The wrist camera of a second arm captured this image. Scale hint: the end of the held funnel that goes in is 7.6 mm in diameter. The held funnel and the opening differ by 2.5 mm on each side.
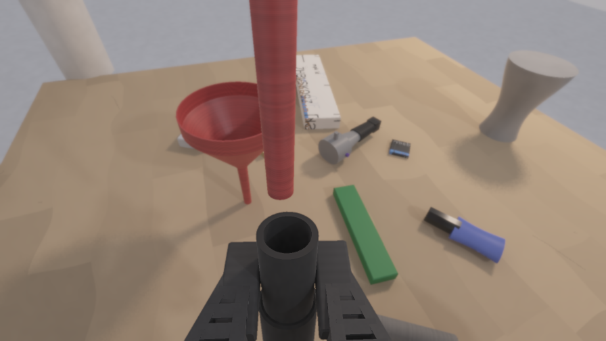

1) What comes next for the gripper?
It's lined up and straight, so push it straight in.
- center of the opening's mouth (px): [287, 233]
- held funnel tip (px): [280, 191]
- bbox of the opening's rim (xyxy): [263, 216, 311, 253]
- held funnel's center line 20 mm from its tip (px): [277, 110]
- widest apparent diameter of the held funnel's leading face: 26 px
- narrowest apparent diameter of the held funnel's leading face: 17 px
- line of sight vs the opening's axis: 42 deg
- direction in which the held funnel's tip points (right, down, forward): [-0.02, 0.81, 0.58]
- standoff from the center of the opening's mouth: 0.0136 m
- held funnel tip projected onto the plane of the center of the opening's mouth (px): [281, 231]
